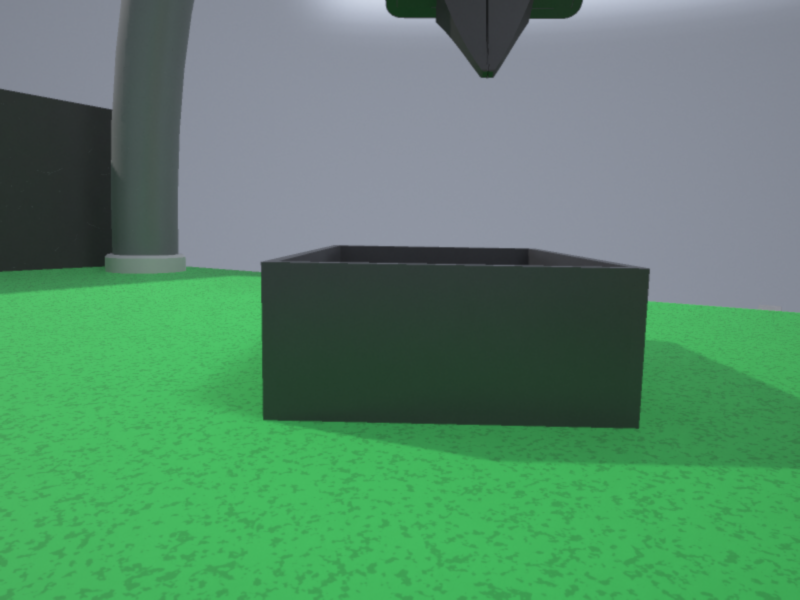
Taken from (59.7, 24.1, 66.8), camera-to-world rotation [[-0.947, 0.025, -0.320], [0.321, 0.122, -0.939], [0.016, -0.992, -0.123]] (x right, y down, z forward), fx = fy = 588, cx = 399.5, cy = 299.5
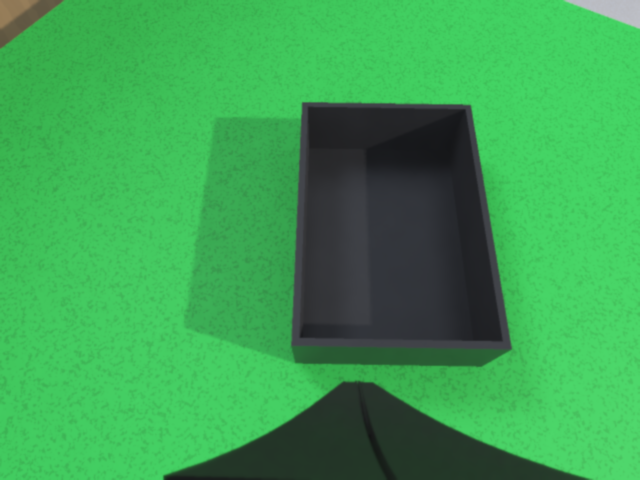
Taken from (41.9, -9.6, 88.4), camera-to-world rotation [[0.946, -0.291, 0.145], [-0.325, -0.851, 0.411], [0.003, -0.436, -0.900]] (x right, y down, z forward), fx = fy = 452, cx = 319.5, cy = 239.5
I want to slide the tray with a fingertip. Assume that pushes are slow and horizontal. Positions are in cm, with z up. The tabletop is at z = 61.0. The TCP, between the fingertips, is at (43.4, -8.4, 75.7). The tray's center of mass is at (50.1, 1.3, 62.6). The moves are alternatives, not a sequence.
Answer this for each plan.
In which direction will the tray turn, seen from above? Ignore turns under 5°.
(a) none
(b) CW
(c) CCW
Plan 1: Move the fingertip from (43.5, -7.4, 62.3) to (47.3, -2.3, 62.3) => a
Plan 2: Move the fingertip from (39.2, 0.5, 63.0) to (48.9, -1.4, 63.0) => c
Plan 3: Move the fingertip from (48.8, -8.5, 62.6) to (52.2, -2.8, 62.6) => c
